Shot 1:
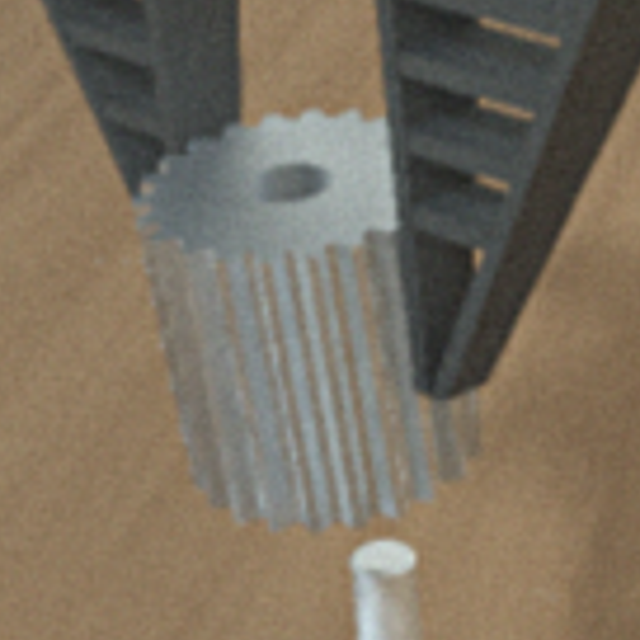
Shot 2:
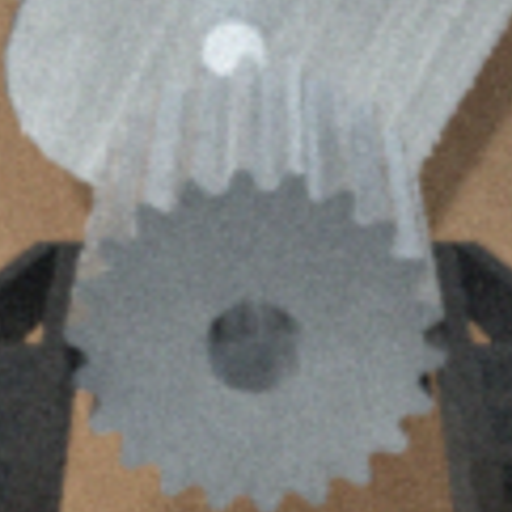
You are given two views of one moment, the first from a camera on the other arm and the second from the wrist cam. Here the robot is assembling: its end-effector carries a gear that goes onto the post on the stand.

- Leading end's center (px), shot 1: [338, 448]
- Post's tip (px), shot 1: [382, 555]
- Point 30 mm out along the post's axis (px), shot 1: [352, 208]
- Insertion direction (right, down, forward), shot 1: [0.02, 0.83, 0.56]
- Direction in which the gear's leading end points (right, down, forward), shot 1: [0.08, 0.78, 0.62]
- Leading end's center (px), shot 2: [257, 207]
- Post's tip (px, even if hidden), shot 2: [230, 168]
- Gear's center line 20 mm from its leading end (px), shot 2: [255, 325]
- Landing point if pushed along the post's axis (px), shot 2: [257, 148]
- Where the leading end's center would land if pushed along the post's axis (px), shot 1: [348, 556]
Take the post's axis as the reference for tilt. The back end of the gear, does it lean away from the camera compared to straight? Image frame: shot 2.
No
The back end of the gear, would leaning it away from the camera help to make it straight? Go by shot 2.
Yes
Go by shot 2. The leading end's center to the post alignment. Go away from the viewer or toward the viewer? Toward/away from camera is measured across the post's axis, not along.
Away
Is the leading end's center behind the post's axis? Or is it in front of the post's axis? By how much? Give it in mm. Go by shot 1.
Behind, 0.4 mm
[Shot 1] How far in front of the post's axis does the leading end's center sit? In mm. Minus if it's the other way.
-0.4
